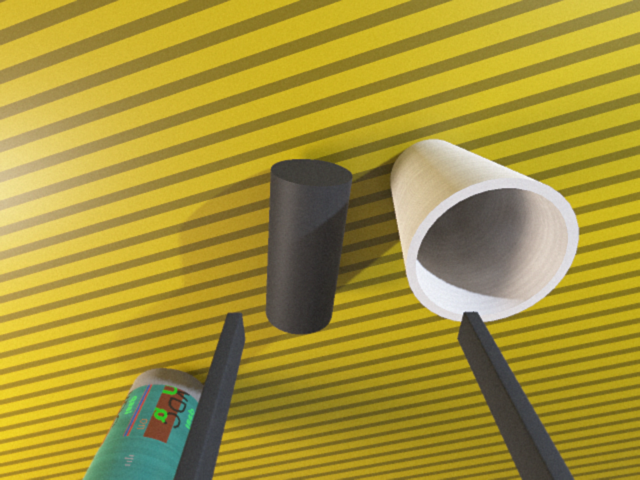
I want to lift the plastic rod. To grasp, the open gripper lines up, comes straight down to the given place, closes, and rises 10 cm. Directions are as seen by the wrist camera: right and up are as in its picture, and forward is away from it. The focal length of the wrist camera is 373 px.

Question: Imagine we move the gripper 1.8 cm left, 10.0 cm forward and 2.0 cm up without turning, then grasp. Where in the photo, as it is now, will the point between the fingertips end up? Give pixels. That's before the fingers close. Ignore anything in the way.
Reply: (306, 249)

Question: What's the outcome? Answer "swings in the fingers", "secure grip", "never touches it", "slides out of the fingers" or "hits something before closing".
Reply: secure grip
